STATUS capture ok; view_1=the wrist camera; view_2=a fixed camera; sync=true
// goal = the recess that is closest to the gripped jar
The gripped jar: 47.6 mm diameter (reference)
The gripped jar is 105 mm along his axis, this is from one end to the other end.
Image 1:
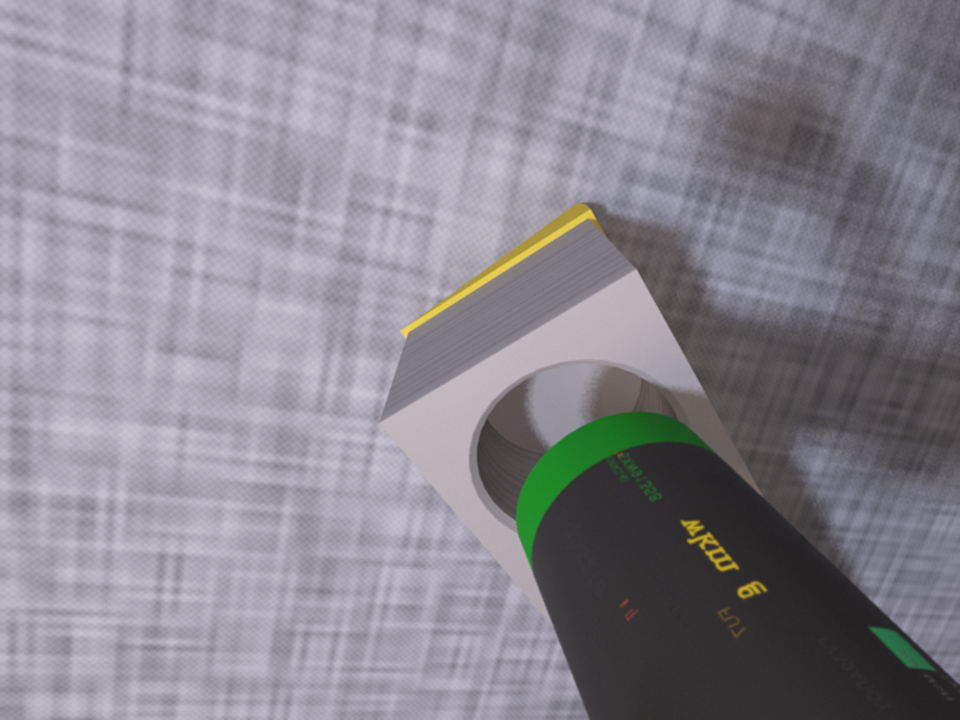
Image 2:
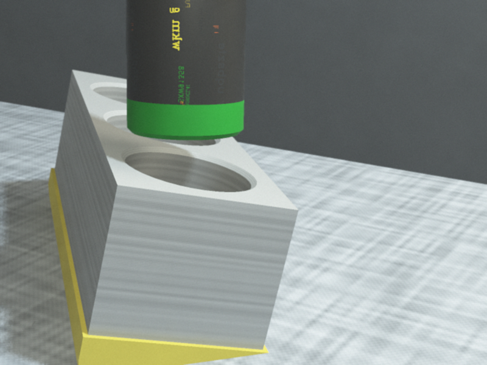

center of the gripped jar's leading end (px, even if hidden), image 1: [611, 496]
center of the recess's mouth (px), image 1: [580, 460]
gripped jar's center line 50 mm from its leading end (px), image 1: [747, 700]
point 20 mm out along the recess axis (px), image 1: [594, 512]
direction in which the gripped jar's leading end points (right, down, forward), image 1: [-0.21, -0.41, 0.89]
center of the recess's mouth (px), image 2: [189, 168]
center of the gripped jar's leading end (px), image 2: [185, 132]
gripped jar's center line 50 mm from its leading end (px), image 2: [186, 7]
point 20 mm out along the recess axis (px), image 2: [199, 121]
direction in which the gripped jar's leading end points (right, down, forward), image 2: [-0.02, 0.98, 0.20]
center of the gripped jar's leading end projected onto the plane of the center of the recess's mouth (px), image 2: [178, 164]
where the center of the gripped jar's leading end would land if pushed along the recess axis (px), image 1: [600, 461]

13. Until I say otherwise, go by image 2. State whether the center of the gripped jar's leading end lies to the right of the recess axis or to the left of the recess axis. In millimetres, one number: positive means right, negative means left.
-5

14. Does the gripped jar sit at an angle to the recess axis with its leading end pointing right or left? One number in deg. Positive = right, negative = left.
11

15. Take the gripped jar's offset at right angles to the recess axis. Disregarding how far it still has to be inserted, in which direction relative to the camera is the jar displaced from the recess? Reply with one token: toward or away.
away

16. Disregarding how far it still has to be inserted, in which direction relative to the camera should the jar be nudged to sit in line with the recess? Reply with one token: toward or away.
toward

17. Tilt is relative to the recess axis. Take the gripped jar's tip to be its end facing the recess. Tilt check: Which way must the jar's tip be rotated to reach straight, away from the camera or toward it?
The tip must be rotated 4° away from the camera.

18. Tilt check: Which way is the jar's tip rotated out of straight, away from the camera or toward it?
The tip is rotated 4° toward the camera.
